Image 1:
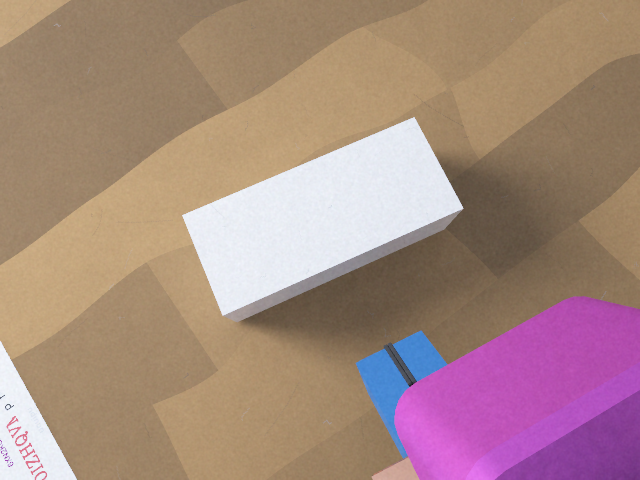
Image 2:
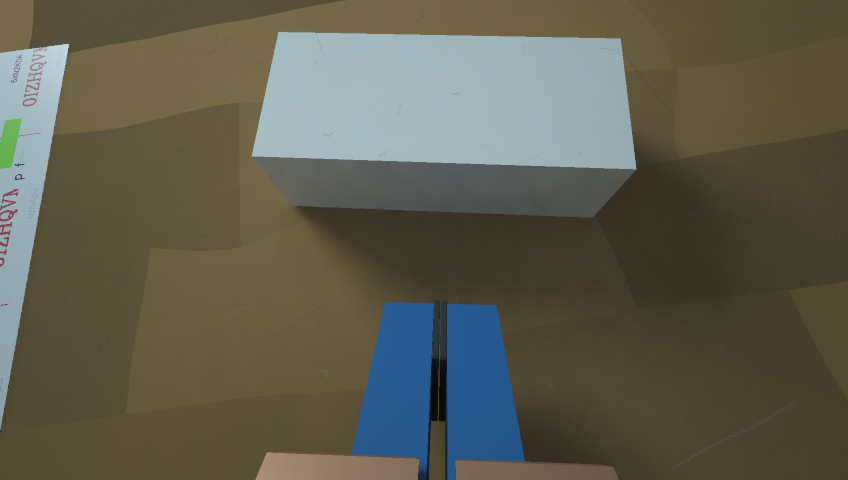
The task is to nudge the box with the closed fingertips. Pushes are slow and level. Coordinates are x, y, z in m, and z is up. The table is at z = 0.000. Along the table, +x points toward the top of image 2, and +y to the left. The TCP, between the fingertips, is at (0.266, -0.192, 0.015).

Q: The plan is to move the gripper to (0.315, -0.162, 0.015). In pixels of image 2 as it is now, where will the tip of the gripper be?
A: (327, 150)

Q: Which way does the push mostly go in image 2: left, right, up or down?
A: up

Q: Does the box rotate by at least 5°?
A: Yes
